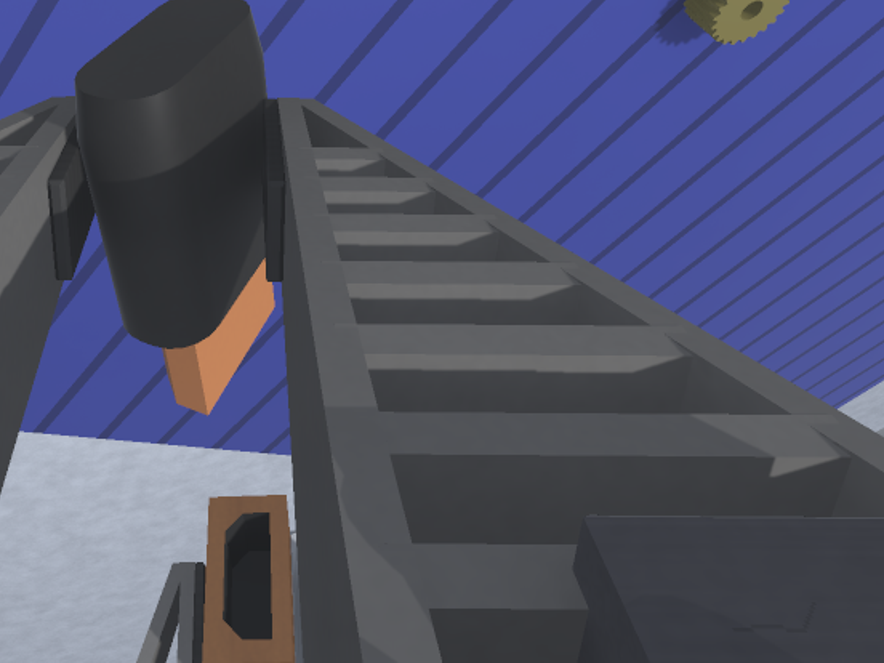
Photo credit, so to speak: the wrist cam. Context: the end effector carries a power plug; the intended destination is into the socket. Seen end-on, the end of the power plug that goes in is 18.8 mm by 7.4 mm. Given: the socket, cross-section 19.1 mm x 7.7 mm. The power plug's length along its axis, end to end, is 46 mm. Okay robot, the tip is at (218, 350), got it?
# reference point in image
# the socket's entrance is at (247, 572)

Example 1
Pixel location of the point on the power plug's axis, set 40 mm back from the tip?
(175, 87)
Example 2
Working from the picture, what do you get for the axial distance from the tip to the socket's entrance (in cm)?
5.16 cm
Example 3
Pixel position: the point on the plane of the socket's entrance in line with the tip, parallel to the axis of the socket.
(248, 540)
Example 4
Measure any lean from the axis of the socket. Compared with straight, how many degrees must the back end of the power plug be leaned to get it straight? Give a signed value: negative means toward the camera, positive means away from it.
-5.4°
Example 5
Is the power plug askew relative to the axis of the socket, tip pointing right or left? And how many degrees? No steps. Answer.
right, 0.3°
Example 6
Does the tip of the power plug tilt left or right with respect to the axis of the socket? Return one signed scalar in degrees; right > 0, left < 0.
0.3
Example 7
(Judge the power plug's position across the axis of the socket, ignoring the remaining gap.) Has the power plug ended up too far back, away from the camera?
Yes
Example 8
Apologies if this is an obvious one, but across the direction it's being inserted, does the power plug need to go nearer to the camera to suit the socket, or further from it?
nearer
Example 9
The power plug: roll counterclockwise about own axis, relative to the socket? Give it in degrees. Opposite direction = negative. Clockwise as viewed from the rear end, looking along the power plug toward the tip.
-26.3
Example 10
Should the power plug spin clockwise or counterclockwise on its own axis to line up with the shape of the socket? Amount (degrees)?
counterclockwise, 26.3°
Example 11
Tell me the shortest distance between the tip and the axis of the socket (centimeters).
0.51 cm
